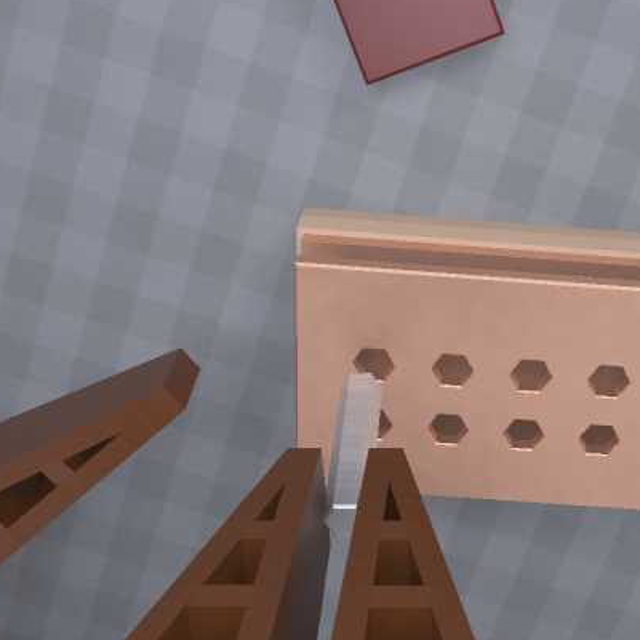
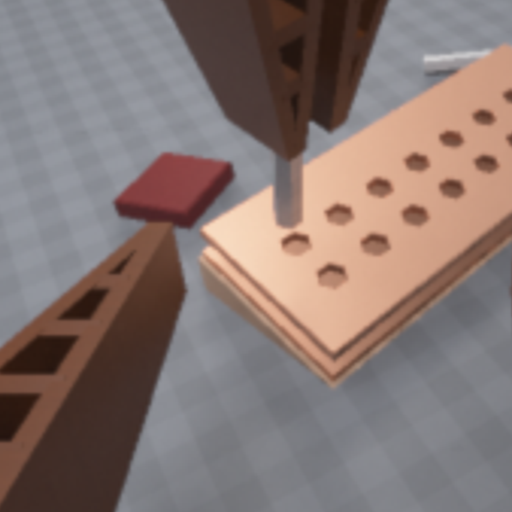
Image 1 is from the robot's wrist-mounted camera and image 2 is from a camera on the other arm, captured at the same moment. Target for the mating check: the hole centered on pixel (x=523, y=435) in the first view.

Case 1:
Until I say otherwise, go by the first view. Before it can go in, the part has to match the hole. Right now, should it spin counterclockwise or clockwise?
clockwise
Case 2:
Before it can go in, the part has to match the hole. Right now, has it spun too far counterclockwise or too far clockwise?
counterclockwise
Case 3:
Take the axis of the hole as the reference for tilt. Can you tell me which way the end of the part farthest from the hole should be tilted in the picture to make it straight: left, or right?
Left
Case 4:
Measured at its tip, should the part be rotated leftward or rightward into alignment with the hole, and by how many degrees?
Rightward, 2°
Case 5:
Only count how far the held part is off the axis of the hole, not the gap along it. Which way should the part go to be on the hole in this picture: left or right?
right
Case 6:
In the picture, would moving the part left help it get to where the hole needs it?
No
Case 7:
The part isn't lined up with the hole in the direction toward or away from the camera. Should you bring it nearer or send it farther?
Farther
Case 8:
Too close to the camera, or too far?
Too close.
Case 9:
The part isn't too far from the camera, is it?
No, it isn't.
